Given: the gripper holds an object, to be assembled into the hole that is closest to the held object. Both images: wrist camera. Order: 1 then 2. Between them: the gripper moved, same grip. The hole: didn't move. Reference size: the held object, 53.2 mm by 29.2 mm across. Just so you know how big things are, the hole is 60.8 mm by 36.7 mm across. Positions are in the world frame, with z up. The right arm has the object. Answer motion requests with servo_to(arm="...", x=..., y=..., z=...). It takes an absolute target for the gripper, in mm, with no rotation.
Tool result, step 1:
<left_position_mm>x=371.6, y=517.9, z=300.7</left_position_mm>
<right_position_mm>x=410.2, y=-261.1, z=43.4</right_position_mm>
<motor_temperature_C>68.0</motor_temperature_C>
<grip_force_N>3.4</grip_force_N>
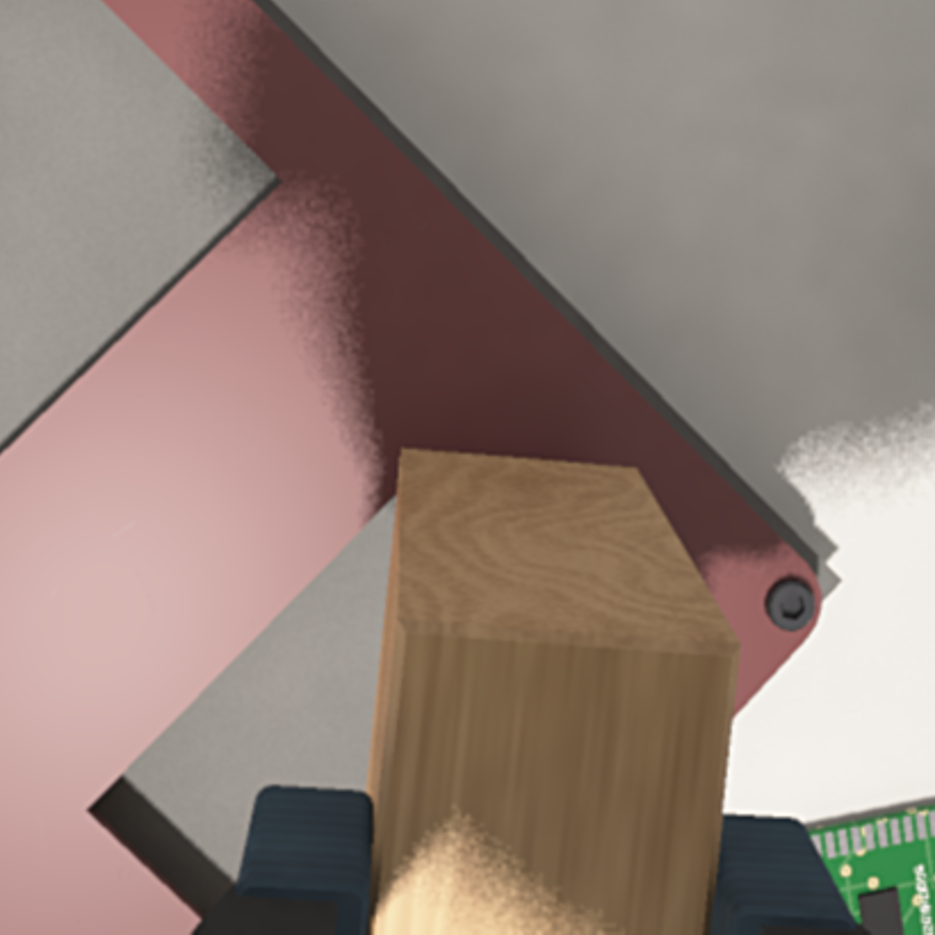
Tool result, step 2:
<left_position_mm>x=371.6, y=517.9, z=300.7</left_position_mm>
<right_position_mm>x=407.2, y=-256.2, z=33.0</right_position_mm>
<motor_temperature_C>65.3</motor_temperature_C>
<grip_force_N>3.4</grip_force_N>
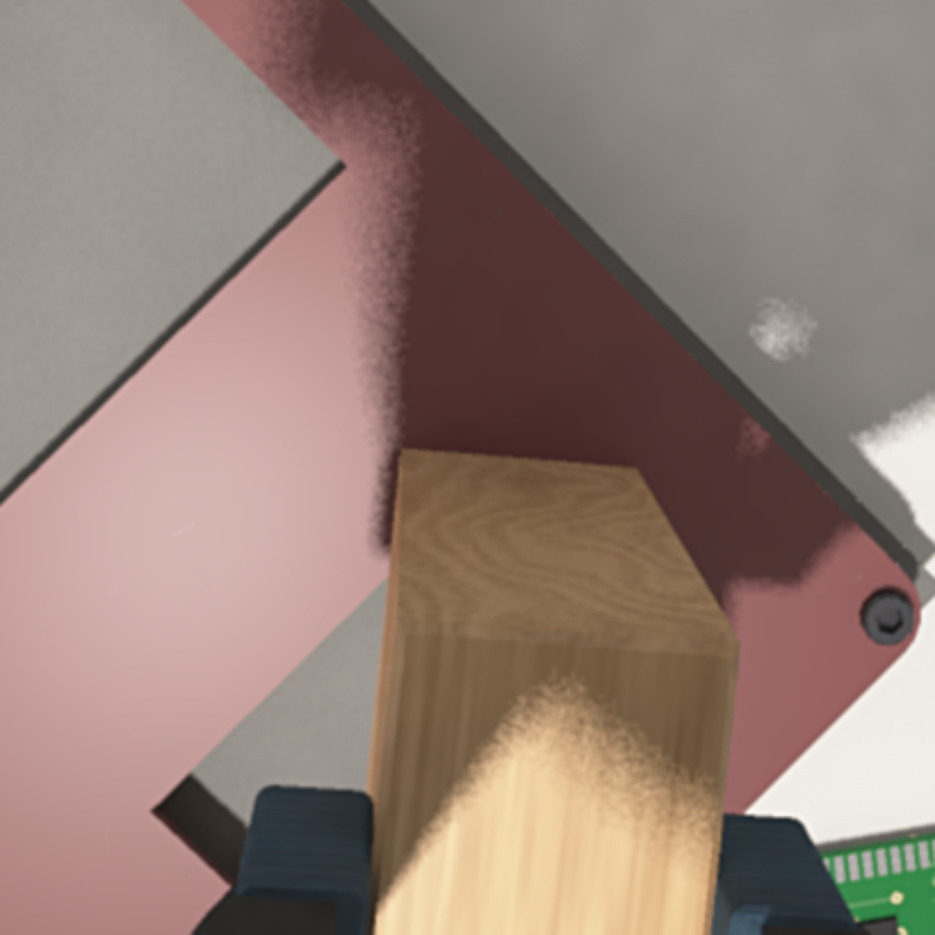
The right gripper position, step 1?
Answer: x=410.2, y=-261.1, z=43.4
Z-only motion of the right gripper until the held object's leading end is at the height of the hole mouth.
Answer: servo_to(arm="right", x=407.2, y=-256.2, z=31.9)
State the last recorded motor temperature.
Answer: 65.3 C
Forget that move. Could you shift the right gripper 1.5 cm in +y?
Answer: servo_to(arm="right", x=407.2, y=-241.2, z=33.0)
